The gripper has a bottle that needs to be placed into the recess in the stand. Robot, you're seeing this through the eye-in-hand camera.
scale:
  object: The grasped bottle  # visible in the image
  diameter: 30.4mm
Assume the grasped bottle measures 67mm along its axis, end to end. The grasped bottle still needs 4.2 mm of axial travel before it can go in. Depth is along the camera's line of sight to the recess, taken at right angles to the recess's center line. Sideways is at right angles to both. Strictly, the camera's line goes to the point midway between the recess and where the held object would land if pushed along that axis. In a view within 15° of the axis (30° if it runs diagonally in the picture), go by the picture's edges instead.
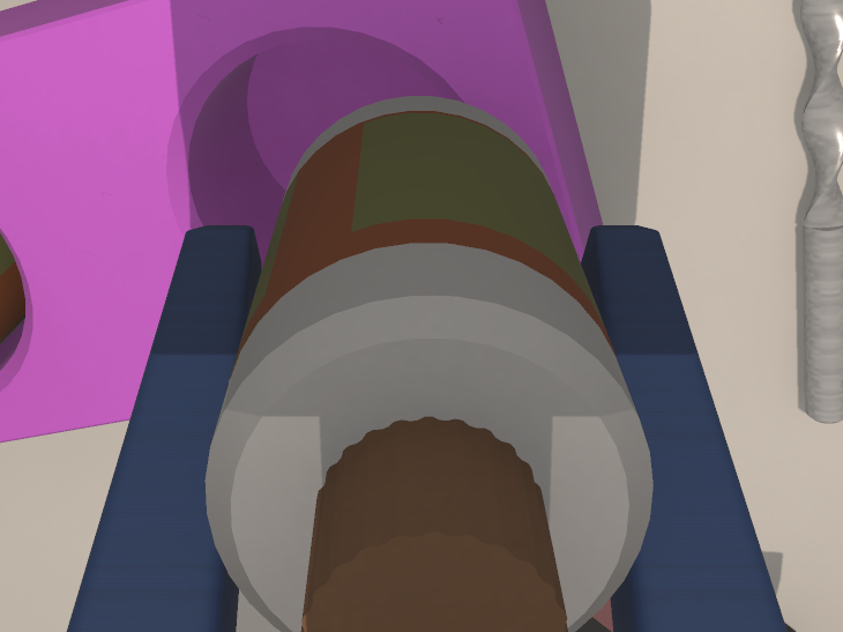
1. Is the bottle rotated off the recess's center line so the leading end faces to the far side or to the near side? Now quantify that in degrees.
Far side, 8 deg
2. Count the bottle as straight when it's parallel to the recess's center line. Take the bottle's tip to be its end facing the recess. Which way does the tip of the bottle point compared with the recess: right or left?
Left
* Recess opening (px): (327, 191)
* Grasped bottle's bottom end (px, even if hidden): (418, 222)
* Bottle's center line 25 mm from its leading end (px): (422, 320)
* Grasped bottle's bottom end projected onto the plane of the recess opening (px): (423, 207)
